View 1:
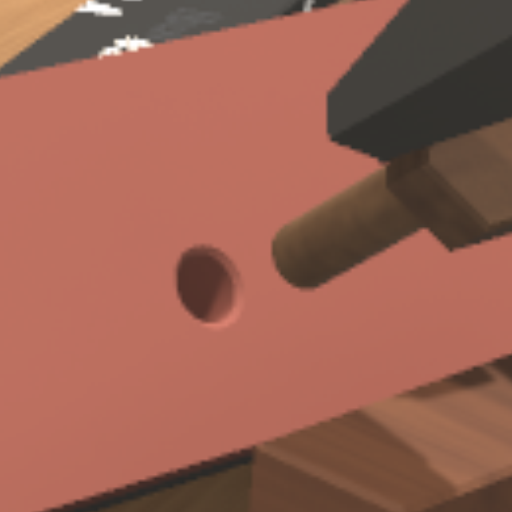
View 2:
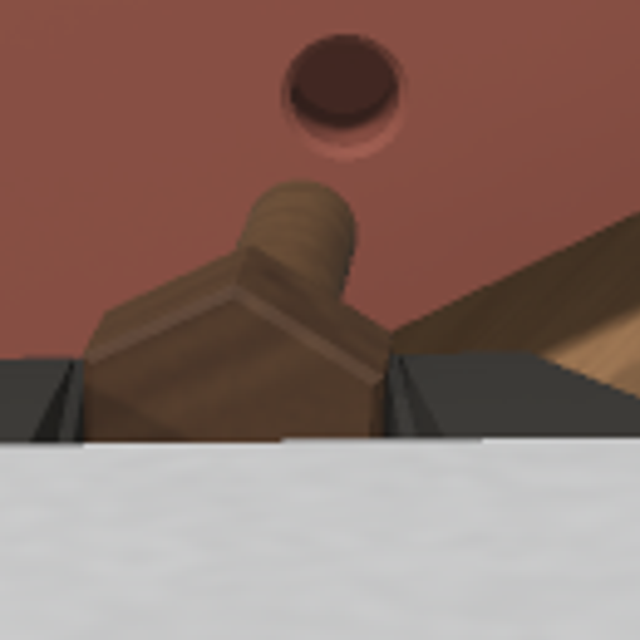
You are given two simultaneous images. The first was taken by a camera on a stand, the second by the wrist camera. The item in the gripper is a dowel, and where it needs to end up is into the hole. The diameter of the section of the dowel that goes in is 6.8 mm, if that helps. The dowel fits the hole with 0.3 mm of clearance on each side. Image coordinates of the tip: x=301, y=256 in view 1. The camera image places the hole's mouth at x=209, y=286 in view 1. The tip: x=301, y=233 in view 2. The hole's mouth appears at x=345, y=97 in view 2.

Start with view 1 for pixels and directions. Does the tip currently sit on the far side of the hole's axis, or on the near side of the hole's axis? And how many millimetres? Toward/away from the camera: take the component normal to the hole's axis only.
4.1 mm to the near side

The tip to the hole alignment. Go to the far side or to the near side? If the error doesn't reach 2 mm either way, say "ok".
Far side

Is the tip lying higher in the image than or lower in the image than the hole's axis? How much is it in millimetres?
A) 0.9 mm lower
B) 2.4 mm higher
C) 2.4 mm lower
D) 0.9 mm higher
A

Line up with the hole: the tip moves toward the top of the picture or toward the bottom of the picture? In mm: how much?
0.9 mm up

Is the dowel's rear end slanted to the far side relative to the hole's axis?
No

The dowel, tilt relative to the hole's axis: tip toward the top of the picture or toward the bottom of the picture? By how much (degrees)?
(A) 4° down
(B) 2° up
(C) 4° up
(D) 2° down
A

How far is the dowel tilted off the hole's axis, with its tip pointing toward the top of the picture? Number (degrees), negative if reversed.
-4
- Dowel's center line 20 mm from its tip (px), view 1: x=417, y=189
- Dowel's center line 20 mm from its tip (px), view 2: x=260, y=354
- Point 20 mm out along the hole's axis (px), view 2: x=348, y=190
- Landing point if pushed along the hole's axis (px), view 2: x=303, y=140
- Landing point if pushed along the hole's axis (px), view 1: x=185, y=307
